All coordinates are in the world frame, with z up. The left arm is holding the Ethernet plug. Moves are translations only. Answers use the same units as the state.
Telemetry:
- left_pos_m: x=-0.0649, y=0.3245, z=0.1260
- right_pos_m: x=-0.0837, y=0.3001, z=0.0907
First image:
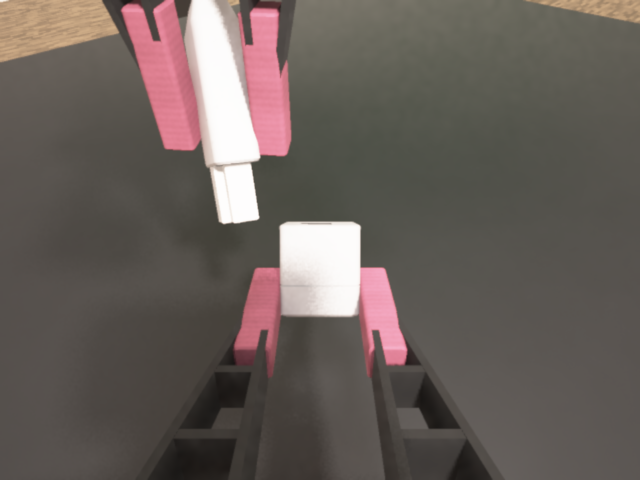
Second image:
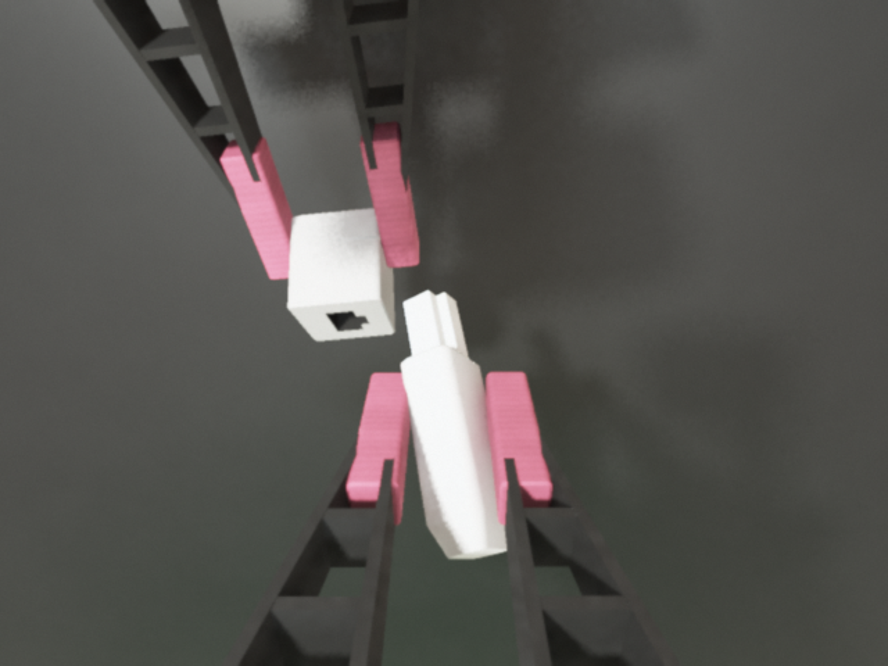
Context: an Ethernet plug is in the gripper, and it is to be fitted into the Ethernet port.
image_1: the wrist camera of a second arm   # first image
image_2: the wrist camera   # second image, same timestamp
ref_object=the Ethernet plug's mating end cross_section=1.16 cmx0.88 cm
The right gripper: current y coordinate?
0.3001 m
